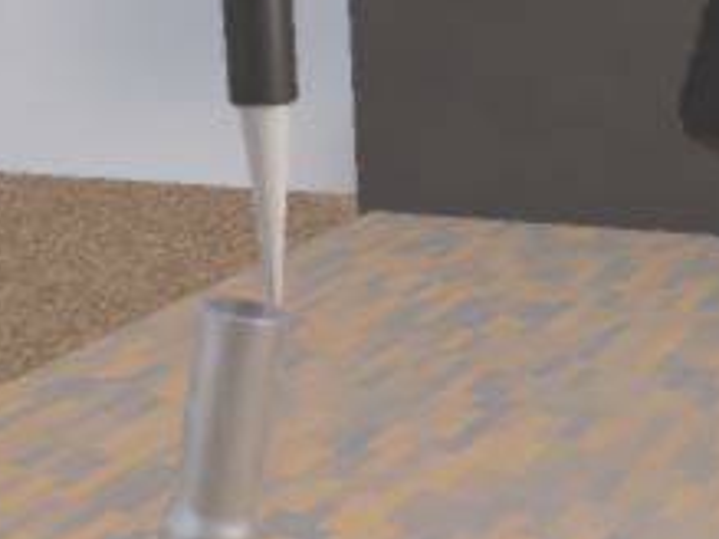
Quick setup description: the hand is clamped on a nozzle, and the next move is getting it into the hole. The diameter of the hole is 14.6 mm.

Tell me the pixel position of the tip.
(275, 304)
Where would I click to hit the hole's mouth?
(244, 308)
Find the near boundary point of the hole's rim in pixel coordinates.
(242, 316)
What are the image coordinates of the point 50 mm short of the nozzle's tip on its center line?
(262, 86)
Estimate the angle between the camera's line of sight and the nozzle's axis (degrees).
76°
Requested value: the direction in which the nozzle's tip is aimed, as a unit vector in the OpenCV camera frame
[0.05, 0.96, 0.28]
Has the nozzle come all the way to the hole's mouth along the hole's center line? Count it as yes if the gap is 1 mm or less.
Yes
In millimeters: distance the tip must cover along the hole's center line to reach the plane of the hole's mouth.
0.4 mm
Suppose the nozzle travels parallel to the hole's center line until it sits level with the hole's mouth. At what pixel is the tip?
(275, 306)
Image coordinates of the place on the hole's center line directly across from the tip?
(244, 306)
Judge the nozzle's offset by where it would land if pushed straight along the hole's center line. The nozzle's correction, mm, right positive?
-7.1 mm
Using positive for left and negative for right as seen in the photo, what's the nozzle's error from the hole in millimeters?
-7.1 mm
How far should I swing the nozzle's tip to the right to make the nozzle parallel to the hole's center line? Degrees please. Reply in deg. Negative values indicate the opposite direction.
-12
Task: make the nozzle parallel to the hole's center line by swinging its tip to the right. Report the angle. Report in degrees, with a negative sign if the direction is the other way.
-12
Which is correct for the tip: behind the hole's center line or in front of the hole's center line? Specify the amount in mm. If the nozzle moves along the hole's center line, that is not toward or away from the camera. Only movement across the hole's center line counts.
Hard to tell from this view: somewhere between 4.0 mm in front and 9.0 mm behind. I'd look again from closer, or from another side.
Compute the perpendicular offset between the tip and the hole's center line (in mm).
9.7 mm
